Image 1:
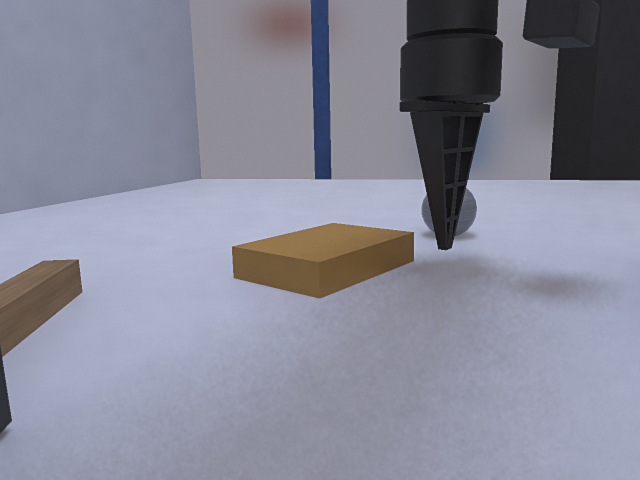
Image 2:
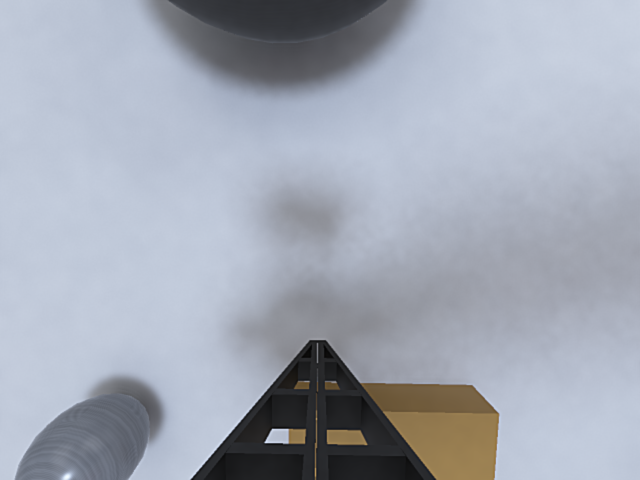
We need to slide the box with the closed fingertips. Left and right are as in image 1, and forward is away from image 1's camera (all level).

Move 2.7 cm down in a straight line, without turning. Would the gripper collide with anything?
Yes
